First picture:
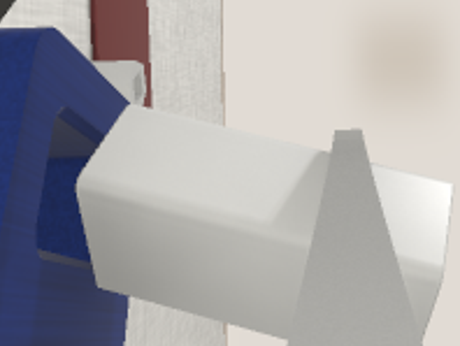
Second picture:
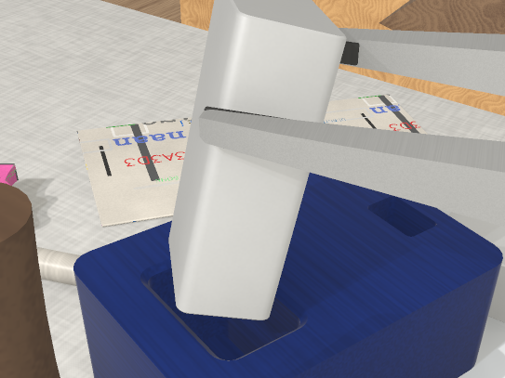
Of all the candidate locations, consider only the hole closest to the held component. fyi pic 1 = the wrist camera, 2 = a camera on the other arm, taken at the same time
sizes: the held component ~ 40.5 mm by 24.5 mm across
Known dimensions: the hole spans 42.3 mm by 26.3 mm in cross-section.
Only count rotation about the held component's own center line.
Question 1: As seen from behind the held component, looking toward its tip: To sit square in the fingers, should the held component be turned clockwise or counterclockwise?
Clockwise
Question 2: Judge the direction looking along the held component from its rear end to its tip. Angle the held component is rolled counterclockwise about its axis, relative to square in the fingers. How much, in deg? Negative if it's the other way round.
+23
